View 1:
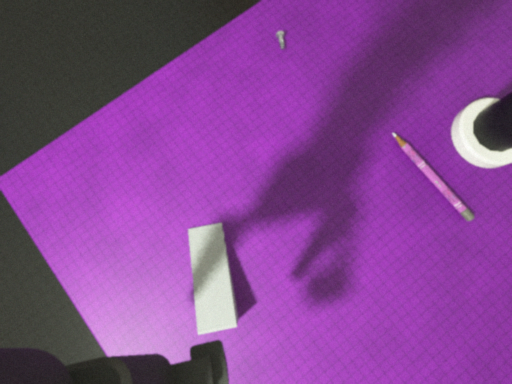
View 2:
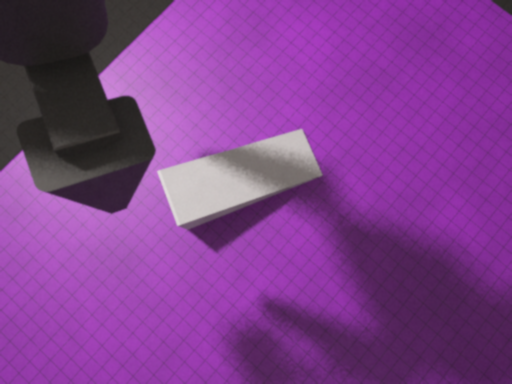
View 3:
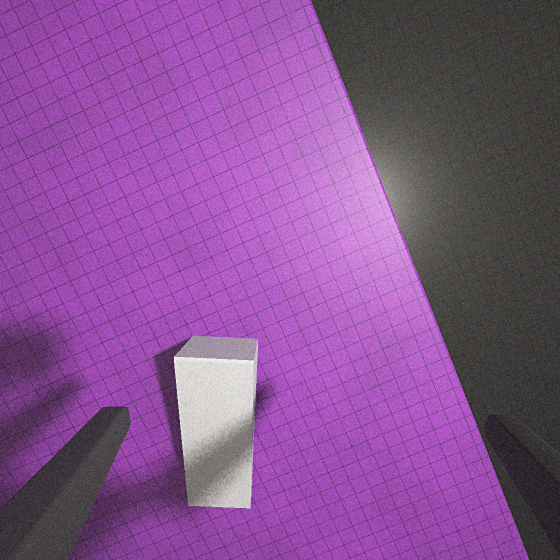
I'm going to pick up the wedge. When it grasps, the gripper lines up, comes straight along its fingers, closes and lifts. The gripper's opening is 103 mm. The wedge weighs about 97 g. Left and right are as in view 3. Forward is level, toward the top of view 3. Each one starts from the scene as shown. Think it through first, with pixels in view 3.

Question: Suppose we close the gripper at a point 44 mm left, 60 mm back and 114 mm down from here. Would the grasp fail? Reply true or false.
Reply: Open fingertips: (144, 412) and (303, 416)
Their height above the table: 6 mm
Way in: clear.
The fingers overlap it by 18 mm from their tips.
Width at the pads: 41 mm
Once gripped, the pads press on it head-on.
Weight: about 97 g
Center of mass: (220, 409)
The pads can hold that.
Answer: false

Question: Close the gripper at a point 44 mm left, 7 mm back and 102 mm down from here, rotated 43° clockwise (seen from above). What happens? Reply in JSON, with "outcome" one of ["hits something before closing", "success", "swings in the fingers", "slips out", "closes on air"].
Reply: Open fingertips: (154, 278) and (280, 397)
Their height above the table: 19 mm
Way in: clear.
The fingers overlap it by 23 mm from their tips.
They meet a corner or a slope.
That's too steep for friction to hold.
Answer: {"outcome": "slips out"}

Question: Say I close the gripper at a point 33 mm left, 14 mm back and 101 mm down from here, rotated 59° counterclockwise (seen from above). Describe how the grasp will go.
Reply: Open fingertips: (192, 421) and (283, 279)
Their height above the table: 19 mm
Way in: a finger hits the wedge at (196, 429).
Answer: A finger hits the wedge on the way in.

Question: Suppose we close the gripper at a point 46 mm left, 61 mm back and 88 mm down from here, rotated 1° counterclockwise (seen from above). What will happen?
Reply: Open fingertips: (123, 439) and (303, 439)
Their height above the table: 32 mm
Way in: clear.
Between the pads: nothing. They close 7 mm short of it.
Answer: The fingers miss it, and close on air.

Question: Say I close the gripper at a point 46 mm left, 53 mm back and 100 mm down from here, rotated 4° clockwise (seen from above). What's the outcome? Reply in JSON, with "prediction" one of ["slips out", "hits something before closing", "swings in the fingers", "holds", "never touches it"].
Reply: Open fingertips: (131, 406) and (301, 420)
Their height above the table: 20 mm
Way in: clear.
The fingers overlap it by 7 mm from their tips.
Width at the pads: 42 mm
Once gripped, the pads press on it head-on.
Weight: about 97 g
Center of mass: (220, 409)
The pads can hold that.
Answer: {"prediction": "holds"}

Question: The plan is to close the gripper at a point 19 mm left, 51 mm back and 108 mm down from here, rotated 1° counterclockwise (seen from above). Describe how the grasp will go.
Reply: Open fingertips: (180, 405) and (343, 405)
Their height above the table: 12 mm
Way in: clear.
The fingers overlap it by 15 mm from their tips.
Width at the pads: 41 mm
Once gripped, the pads press on it head-on.
Weight: about 97 g
Center of mass: (220, 409)
The pads can hold that.
Answer: It's held firmly, and lifts cleanly.
